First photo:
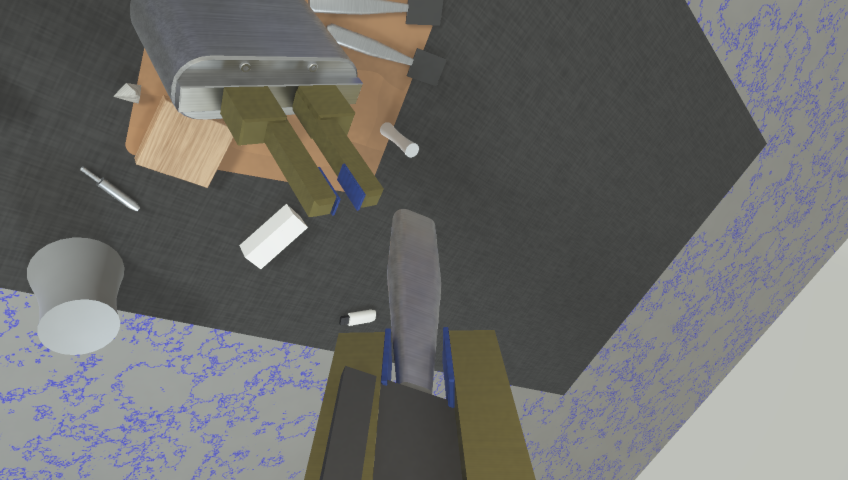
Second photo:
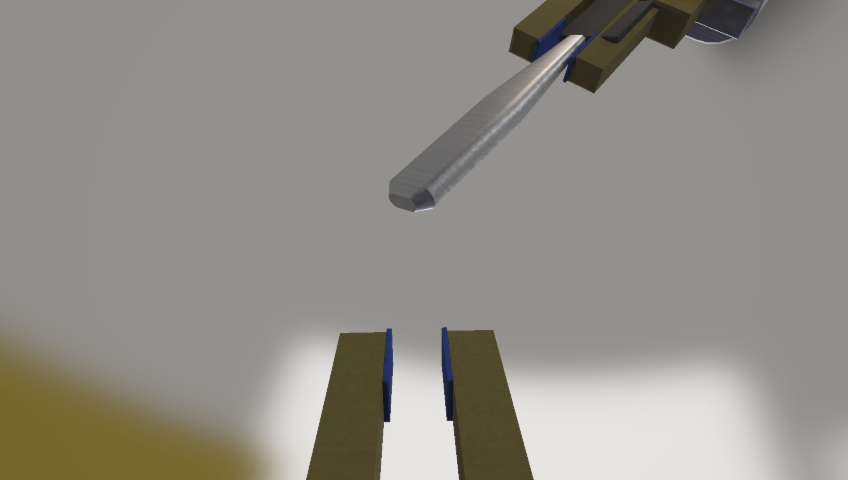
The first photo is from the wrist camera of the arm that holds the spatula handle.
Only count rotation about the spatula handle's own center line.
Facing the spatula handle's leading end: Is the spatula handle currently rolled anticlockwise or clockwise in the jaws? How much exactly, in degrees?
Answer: anticlockwise, 24°
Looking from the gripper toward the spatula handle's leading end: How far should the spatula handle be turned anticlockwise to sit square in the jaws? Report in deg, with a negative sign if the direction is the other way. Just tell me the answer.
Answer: 24
